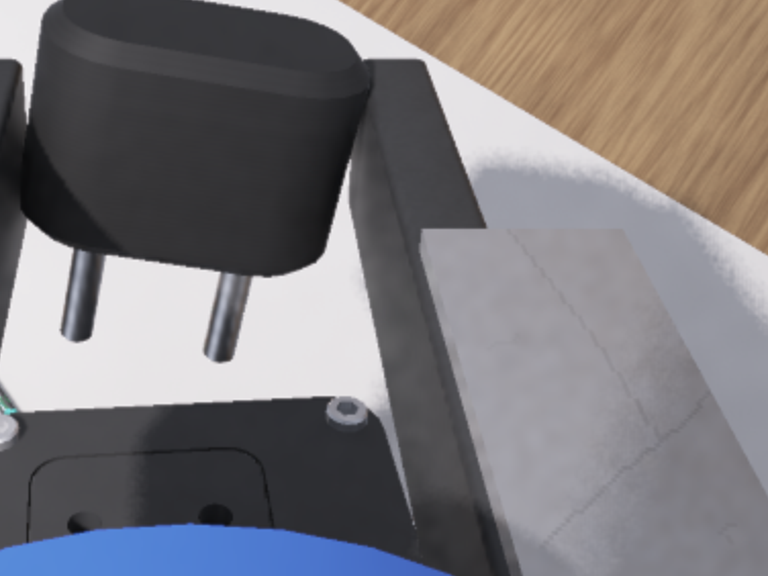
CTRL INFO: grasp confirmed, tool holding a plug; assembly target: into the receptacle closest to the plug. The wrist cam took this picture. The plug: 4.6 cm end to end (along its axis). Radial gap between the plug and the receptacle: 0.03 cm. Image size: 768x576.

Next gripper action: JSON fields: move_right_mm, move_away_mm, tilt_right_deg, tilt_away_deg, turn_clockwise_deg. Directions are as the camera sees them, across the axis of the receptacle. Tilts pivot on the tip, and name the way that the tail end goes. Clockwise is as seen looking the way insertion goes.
{"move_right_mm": 0.0, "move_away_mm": 1.0, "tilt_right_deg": -10, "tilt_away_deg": -2, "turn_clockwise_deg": -4}
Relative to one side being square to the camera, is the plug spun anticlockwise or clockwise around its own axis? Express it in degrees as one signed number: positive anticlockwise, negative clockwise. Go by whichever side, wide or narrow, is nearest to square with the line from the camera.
5
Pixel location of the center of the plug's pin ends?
[146, 345]
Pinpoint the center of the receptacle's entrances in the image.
[150, 520]
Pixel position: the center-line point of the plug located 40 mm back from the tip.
[201, 73]
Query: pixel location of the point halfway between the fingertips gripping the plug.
[189, 132]
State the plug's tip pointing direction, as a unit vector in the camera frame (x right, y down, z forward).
[-0.18, 0.88, 0.44]
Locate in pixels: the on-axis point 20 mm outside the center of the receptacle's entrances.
[148, 413]
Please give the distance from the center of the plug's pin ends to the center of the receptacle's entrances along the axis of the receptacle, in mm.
32.6 mm
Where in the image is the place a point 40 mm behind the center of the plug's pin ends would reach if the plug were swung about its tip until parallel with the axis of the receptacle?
[141, 73]
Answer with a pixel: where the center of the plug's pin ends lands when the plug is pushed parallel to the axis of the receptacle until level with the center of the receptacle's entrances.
[150, 525]
